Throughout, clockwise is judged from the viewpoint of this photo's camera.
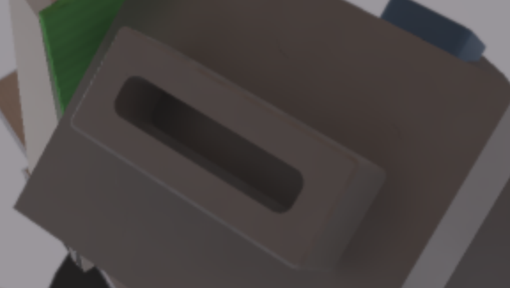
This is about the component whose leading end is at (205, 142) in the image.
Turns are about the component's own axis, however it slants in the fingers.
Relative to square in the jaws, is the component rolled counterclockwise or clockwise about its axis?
counterclockwise
